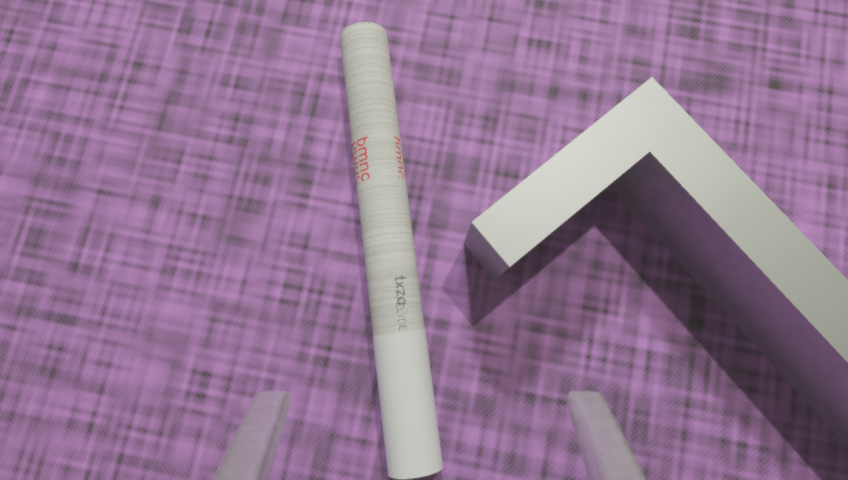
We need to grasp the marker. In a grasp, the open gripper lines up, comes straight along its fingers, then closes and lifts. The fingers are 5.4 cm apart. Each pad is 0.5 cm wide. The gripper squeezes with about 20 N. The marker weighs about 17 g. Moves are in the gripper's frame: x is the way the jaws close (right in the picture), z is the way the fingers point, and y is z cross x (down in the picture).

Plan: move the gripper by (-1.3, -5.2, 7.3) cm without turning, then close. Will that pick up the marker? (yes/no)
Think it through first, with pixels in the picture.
Open fingertips: (276, 52) and (479, 51)
Their height above the table: 4.2 cm
Way in: clear.
Between the pads: nothing. They close 3.2 cm short of it.
Answer: no
